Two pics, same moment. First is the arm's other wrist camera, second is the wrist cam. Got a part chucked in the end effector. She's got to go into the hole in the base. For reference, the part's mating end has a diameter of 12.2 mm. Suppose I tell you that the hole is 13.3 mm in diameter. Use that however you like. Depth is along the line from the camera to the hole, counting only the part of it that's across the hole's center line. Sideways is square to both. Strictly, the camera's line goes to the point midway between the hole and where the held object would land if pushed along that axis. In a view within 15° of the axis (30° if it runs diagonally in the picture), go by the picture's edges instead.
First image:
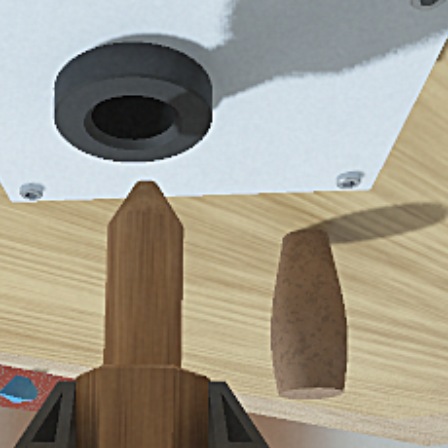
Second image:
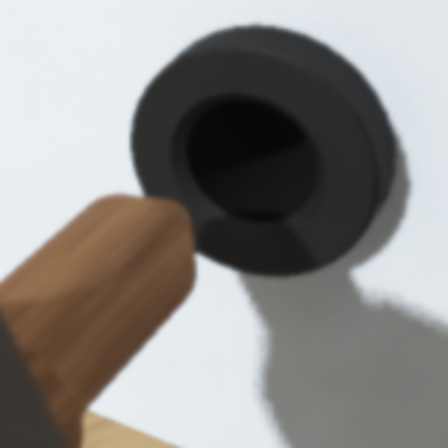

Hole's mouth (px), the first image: (133, 124)
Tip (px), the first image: (146, 184)
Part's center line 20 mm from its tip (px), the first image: (143, 305)
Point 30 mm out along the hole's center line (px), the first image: (132, 306)
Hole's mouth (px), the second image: (244, 168)
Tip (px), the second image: (172, 217)
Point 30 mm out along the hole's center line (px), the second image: (94, 340)
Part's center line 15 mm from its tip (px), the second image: (90, 297)
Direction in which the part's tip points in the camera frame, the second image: [0.60, -0.48, 0.64]
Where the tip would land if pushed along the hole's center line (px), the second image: (210, 176)
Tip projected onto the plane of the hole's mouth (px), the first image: (146, 135)
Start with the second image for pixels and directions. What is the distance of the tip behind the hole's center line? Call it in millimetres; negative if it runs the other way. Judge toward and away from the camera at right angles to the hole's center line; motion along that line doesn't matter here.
3.3
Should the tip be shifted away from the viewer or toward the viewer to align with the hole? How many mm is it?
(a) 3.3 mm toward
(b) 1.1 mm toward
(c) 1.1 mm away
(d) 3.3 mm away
a
